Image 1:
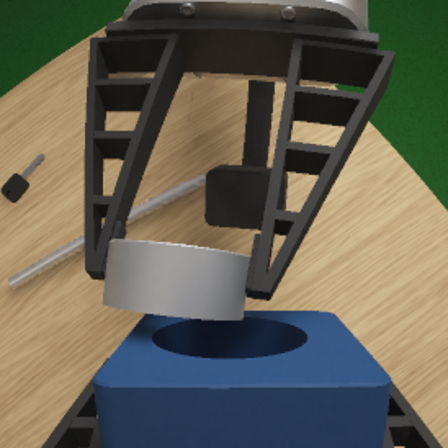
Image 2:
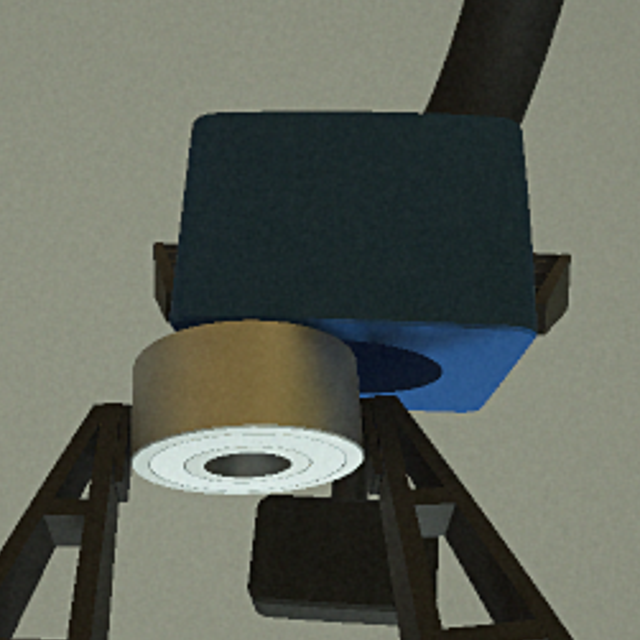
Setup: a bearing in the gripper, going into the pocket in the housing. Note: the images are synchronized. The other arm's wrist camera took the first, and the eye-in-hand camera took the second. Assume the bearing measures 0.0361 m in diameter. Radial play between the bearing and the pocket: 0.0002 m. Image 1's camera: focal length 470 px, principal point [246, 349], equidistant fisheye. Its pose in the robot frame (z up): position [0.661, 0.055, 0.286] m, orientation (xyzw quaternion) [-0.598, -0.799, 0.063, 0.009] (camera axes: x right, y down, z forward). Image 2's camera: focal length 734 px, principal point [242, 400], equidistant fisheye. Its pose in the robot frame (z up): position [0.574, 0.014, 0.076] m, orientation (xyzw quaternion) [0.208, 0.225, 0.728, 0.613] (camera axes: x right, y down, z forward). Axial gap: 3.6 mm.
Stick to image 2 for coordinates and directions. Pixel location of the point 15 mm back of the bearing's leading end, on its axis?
[247, 461]
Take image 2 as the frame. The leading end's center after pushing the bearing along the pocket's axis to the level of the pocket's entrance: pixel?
[246, 350]
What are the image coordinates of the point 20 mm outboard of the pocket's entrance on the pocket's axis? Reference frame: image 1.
[229, 248]
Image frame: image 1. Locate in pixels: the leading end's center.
[172, 310]
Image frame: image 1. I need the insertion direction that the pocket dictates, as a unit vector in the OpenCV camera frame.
[-0.01, 0.96, 0.29]
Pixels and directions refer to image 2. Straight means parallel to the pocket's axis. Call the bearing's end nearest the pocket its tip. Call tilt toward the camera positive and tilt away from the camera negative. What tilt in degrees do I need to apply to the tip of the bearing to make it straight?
+9°
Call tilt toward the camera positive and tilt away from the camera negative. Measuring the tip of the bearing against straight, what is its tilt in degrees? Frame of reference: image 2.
-9°
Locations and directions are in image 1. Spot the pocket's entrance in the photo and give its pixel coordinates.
[229, 334]
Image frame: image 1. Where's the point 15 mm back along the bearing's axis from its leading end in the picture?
[179, 251]
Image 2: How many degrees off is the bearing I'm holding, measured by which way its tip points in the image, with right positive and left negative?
-6°
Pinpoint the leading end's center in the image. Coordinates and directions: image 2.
[244, 372]
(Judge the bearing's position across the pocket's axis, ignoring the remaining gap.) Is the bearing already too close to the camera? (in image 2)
Yes
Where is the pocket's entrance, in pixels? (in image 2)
[338, 370]
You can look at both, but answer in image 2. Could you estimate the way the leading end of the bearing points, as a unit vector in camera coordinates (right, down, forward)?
[-0.03, -0.93, 0.37]
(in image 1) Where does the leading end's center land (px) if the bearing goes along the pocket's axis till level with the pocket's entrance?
[173, 323]
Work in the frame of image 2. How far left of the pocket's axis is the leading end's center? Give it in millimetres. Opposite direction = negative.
15.7
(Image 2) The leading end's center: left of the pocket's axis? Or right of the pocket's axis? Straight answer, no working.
left
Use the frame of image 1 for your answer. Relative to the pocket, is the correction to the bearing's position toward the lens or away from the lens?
Toward the lens
